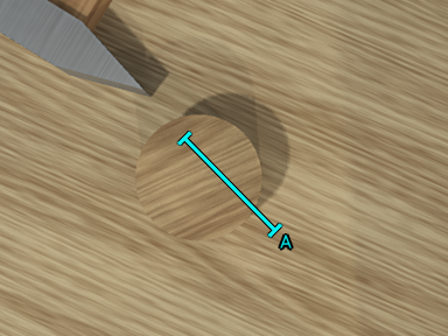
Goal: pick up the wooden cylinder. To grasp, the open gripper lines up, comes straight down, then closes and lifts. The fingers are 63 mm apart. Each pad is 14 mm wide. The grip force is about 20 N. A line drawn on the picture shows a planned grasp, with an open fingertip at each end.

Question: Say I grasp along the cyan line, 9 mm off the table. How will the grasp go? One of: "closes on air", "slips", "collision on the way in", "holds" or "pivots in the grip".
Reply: collision on the way in
